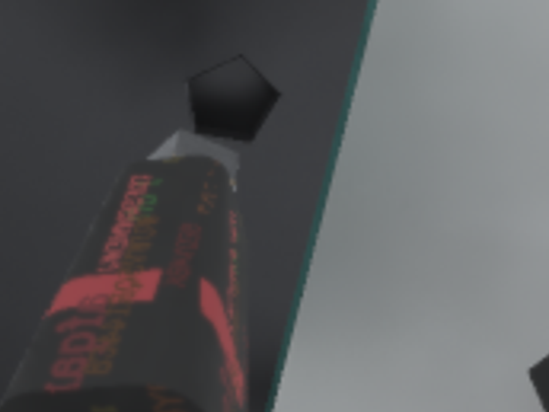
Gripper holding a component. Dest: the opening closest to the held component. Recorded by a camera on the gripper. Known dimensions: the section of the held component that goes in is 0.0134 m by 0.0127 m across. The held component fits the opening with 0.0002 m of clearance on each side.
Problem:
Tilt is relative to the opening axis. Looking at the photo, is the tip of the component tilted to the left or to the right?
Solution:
To the right.
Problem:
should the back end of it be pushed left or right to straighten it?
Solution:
right
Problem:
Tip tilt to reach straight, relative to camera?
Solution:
10° away from the camera.
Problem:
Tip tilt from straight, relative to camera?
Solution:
10° toward the camera.
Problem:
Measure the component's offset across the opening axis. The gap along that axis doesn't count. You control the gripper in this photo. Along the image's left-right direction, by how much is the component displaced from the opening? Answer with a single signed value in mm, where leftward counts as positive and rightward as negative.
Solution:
+5.5 mm
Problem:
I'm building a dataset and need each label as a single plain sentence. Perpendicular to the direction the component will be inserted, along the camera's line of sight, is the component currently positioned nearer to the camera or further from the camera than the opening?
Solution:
It is positioned nearer to the camera.
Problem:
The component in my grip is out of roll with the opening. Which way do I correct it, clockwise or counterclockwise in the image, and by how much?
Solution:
Clockwise, by 23°.
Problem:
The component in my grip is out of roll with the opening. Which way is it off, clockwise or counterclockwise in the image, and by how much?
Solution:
Counterclockwise, by 23°.
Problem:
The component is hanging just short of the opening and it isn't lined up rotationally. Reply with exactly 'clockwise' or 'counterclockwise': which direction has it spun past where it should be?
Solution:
counterclockwise
